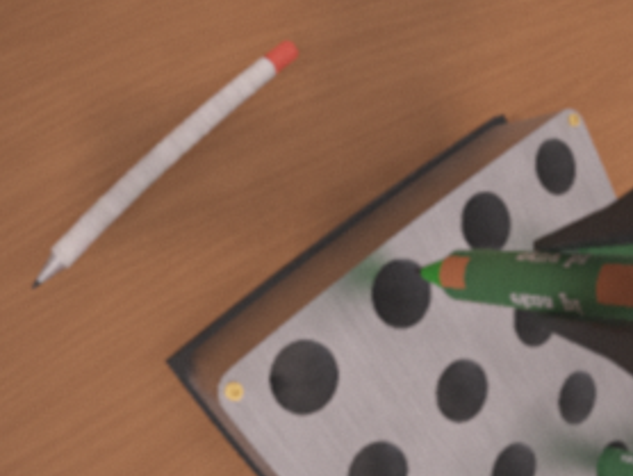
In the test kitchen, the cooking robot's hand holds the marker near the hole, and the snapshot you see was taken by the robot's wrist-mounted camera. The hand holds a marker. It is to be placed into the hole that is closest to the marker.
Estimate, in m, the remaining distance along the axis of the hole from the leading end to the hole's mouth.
0.0043 m
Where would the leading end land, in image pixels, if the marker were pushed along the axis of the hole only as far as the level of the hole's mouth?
(410, 271)
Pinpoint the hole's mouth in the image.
(402, 293)
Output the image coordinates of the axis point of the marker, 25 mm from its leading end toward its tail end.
(464, 275)
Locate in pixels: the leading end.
(417, 271)
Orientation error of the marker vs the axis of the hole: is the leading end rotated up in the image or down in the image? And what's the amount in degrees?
2° up
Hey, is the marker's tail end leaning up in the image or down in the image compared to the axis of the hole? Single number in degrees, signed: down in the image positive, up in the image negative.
2
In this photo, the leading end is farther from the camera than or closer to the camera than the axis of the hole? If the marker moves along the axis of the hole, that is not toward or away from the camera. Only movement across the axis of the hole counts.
farther
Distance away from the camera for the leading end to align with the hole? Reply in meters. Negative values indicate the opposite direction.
-0.0025
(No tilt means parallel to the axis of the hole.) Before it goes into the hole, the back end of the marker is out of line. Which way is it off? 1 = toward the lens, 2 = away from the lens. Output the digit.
2
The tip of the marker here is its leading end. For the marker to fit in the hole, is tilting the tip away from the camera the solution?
Yes
